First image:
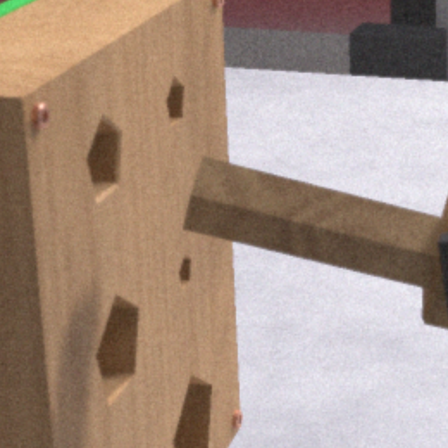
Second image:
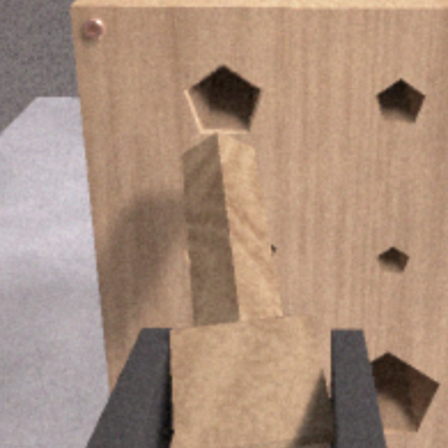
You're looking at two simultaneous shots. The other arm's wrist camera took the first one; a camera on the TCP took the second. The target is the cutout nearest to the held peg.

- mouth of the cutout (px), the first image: (105, 158)
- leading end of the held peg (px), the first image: (193, 191)
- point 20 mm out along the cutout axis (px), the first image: (192, 163)
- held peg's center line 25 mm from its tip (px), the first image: (302, 218)
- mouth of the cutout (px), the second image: (223, 102)
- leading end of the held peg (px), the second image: (218, 160)
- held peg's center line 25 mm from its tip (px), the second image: (227, 236)
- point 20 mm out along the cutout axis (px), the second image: (215, 133)
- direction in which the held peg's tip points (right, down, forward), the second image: [-0.17, -0.61, 0.78]
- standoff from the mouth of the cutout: 20 mm
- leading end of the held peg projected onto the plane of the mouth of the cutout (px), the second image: (226, 127)
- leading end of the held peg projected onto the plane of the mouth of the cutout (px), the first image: (108, 187)
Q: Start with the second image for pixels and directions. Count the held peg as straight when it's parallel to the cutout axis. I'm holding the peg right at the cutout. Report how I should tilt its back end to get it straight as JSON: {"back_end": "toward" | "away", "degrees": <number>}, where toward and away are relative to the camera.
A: {"back_end": "toward", "degrees": 13.2}
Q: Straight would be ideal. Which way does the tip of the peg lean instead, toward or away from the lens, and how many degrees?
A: Toward the lens, 13.2°
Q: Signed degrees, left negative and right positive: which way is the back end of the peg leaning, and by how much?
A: +13.4°
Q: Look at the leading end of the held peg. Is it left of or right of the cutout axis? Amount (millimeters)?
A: 2 mm right
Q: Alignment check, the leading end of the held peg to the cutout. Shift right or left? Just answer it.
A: left
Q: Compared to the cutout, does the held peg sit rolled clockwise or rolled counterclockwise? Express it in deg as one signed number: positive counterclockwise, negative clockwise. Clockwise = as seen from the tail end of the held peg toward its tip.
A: 0.0
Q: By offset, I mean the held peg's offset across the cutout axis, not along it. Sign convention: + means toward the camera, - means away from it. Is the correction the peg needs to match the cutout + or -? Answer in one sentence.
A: The correction is +.
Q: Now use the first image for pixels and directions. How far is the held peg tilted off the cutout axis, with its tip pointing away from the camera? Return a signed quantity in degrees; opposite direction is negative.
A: -15.0
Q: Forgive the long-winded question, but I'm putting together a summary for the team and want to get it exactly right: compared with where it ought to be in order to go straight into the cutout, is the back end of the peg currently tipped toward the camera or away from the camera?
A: Away
